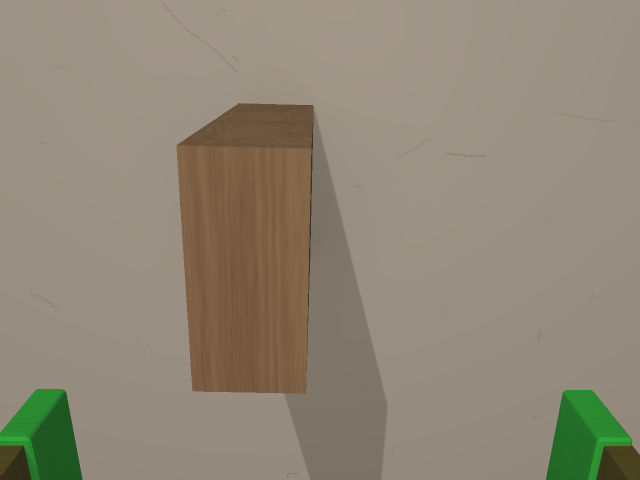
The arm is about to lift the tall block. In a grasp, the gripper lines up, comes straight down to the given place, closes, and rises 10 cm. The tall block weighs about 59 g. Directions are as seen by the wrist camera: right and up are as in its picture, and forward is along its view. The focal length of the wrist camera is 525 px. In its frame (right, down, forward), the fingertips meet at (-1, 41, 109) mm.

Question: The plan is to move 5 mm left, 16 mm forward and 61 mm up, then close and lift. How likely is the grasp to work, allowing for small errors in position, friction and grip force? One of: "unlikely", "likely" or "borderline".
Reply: likely

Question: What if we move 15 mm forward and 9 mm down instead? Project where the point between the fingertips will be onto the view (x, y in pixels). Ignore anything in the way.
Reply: (315, 450)

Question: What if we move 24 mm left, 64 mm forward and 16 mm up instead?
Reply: (242, 317)
